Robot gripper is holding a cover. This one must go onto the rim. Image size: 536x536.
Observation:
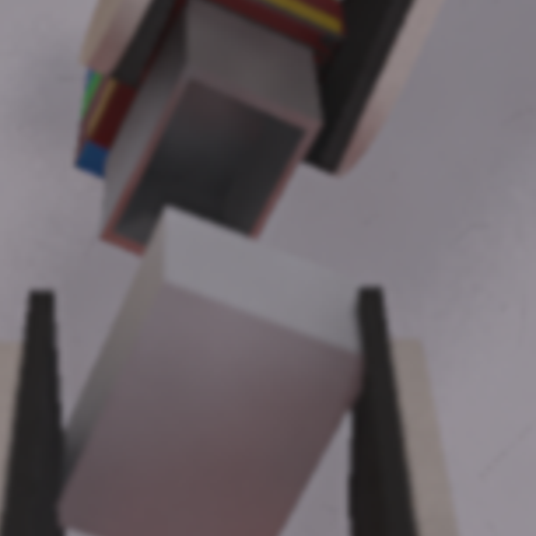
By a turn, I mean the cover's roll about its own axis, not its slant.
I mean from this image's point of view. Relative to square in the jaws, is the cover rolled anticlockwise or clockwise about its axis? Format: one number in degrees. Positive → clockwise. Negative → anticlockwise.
24
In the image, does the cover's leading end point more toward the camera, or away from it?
Away
